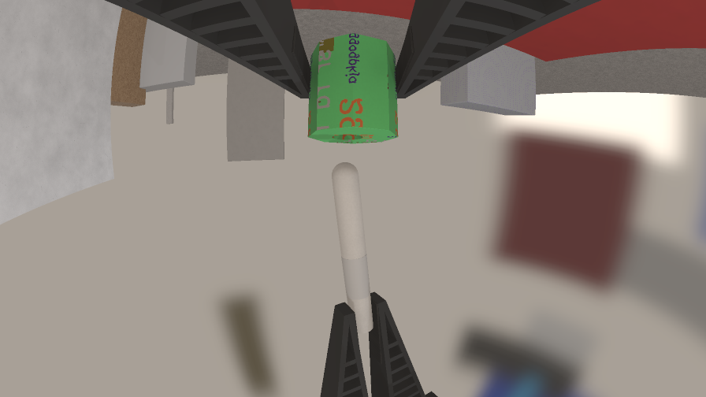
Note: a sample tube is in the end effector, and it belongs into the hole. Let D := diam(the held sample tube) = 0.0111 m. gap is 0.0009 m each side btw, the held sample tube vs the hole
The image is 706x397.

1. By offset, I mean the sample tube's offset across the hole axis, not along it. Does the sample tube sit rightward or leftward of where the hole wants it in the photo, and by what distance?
Leftward, 1.5 mm
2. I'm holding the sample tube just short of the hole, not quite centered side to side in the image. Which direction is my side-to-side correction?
Rightward.
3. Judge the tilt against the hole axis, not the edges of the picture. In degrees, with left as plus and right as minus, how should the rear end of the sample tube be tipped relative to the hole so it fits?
+6°
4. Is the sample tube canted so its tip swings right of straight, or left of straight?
Left
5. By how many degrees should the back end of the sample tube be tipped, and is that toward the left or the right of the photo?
6°, toward the left.
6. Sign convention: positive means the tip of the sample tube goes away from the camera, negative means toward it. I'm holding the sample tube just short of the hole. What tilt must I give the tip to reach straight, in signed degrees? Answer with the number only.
7
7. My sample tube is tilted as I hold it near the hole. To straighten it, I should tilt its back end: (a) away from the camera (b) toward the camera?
b
